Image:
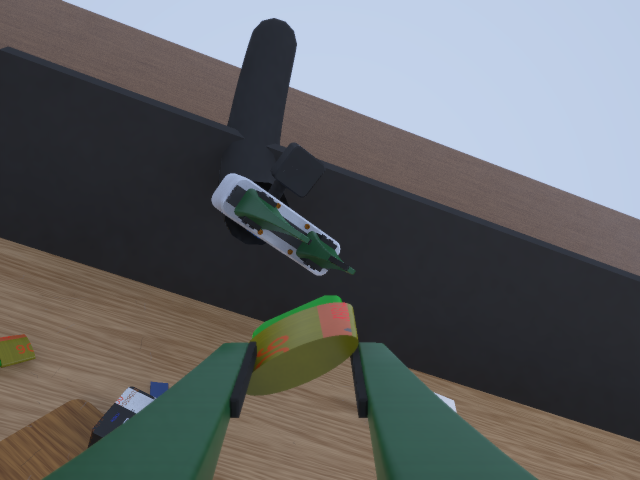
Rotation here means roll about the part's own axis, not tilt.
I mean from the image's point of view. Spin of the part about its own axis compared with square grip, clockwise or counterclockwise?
counterclockwise
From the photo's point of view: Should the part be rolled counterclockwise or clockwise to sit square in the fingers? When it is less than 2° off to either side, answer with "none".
clockwise
